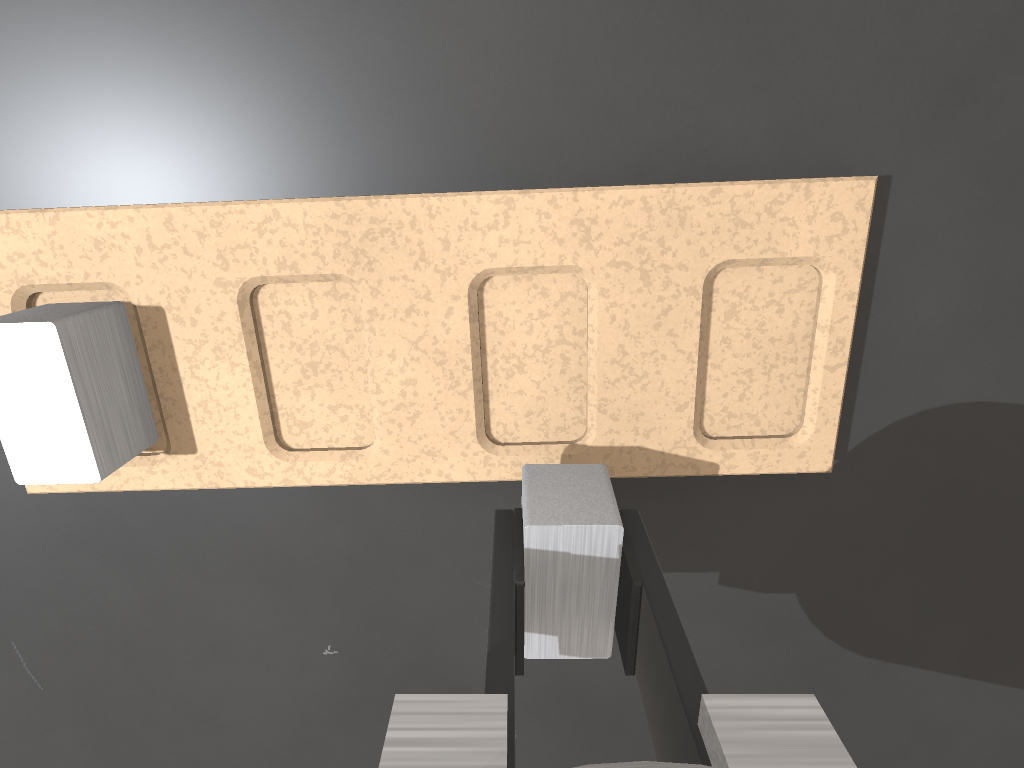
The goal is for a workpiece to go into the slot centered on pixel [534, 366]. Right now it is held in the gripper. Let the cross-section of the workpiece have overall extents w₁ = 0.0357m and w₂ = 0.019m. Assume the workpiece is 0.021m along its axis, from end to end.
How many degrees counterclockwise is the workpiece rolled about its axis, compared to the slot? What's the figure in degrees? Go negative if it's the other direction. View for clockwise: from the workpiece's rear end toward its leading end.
-2.2
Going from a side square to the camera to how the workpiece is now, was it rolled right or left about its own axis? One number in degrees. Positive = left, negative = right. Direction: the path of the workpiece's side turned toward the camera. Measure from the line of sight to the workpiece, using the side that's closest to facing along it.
-7.7
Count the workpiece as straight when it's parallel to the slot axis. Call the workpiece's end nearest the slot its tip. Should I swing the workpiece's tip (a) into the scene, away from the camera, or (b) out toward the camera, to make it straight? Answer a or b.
a
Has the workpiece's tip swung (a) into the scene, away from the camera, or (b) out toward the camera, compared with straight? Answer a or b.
b
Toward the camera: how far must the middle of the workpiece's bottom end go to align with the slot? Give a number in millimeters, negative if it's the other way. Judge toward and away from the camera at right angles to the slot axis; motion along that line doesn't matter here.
37.3
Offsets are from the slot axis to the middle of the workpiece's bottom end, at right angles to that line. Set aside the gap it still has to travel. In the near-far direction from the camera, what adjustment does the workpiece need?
Move it nearer the camera.
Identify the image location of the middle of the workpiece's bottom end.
(561, 528)
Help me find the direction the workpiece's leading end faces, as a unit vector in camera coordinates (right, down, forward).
[0.00, -0.42, 0.91]
